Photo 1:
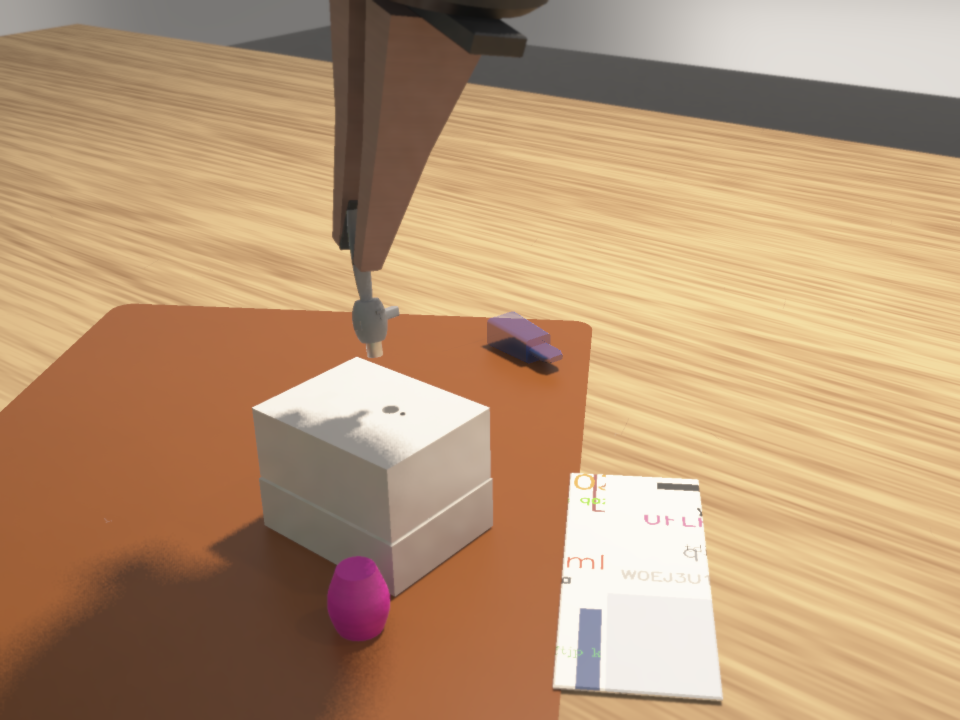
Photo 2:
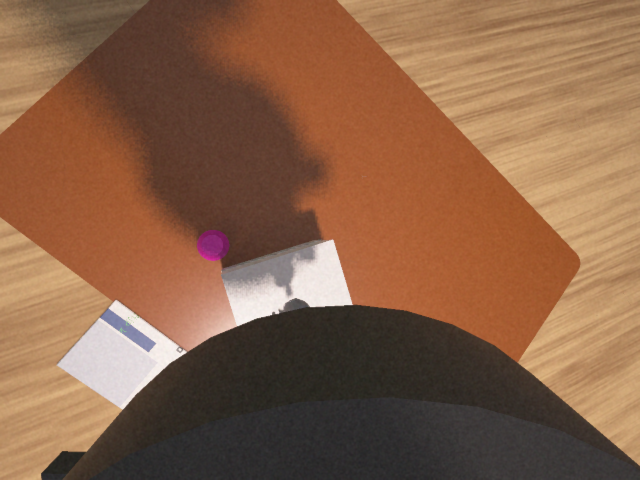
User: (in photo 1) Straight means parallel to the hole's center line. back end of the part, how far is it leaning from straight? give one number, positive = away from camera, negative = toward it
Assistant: +12°

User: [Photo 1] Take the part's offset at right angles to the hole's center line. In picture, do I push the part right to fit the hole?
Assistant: Yes

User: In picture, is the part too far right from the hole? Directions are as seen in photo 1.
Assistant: No

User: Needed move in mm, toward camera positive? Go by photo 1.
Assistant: -3.8 mm

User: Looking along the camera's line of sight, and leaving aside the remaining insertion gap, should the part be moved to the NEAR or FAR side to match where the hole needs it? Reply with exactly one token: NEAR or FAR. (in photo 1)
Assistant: FAR

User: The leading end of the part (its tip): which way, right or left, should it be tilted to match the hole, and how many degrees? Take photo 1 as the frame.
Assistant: Left, 5°

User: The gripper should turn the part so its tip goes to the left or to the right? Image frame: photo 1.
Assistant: So the tip goes to the left.

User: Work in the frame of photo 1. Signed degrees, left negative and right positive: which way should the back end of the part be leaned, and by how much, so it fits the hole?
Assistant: +5°
